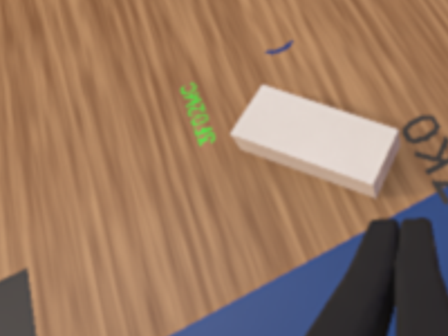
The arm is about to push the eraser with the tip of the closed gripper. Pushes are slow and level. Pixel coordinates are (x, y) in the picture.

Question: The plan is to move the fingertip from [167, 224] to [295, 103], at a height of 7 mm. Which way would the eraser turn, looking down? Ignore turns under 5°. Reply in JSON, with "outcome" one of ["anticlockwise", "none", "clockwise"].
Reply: {"outcome": "clockwise"}
